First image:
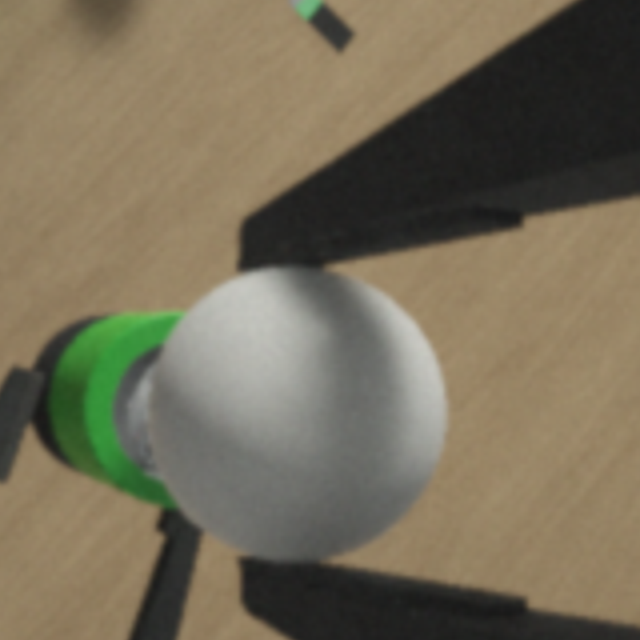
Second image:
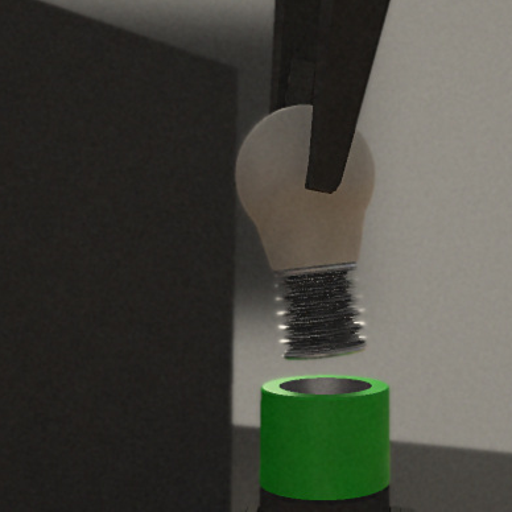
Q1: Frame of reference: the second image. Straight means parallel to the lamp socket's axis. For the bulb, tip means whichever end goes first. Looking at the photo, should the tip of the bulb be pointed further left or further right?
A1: It should be pointed further left.

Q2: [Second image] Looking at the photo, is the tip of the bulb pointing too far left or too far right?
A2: It's pointing too far right.

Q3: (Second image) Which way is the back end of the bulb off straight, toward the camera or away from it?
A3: Away from the camera, by 3°.

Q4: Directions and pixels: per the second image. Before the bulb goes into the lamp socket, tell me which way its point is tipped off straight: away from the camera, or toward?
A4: Toward

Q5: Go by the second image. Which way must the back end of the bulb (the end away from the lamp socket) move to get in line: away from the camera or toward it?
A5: Toward it
